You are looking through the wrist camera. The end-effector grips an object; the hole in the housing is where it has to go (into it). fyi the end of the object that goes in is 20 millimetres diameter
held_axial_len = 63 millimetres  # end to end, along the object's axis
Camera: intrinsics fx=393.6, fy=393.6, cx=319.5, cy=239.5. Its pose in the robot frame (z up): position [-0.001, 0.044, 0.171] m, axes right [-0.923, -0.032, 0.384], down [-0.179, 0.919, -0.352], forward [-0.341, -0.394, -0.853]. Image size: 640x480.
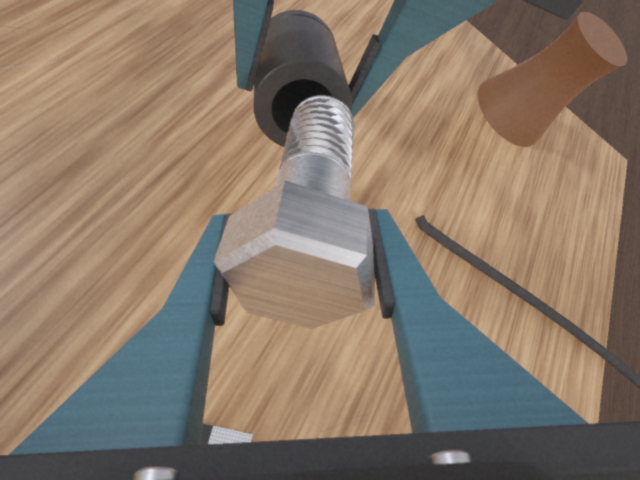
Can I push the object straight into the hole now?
Not yet. Swing the object's rear end 11° right, pivoting on its leading end. Shift the object 5.6 mm left and 2.3 mm closer to the camera. Then guide it straight in.
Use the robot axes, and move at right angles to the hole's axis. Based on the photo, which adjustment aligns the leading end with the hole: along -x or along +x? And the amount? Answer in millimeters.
6.0 mm +x
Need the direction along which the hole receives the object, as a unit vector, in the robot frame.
[0.00, -0.94, -0.33]
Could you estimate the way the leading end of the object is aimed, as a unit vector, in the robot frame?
[-0.17, -0.95, -0.25]
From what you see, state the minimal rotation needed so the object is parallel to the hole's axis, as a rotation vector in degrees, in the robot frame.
[5, -3, 9]
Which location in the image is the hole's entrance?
(303, 109)
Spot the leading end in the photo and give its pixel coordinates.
(323, 123)
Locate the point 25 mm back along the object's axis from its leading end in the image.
(315, 175)
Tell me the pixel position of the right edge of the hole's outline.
(334, 104)
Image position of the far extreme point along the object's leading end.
(326, 147)
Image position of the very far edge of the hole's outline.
(308, 136)
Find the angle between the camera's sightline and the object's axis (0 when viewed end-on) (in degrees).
33
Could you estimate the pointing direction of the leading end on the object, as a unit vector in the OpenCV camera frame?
[0.10, -0.76, 0.65]
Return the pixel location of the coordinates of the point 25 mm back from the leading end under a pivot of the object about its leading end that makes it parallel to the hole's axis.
(332, 174)
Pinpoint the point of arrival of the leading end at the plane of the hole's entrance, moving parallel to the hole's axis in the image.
(321, 113)
